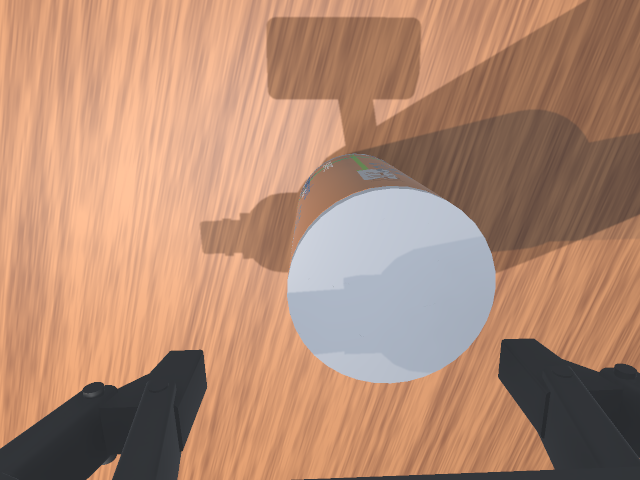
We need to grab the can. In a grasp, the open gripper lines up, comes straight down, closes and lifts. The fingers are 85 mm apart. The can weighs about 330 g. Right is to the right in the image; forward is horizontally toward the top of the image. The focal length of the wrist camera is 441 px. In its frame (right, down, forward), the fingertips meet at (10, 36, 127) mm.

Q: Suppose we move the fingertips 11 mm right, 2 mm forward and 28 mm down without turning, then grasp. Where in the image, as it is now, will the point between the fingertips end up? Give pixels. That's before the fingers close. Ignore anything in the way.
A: (376, 316)

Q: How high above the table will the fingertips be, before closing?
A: 111 mm

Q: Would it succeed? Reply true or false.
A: true

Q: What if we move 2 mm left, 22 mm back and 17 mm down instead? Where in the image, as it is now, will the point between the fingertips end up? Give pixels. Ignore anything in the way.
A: (340, 393)

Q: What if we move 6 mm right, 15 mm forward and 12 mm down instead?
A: (369, 300)

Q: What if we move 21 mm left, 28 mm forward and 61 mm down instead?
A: (289, 222)
